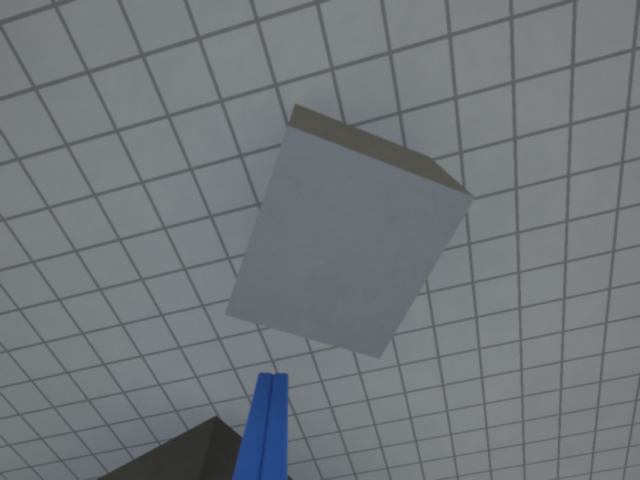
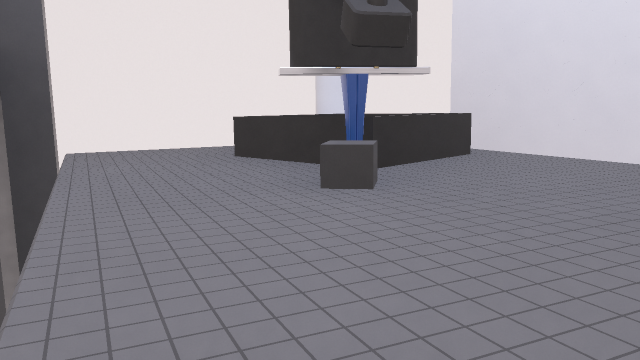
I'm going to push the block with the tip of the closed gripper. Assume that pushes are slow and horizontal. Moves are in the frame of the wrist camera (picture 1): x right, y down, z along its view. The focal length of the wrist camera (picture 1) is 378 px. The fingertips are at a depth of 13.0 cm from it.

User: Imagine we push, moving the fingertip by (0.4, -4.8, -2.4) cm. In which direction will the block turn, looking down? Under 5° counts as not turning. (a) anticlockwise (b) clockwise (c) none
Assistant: b
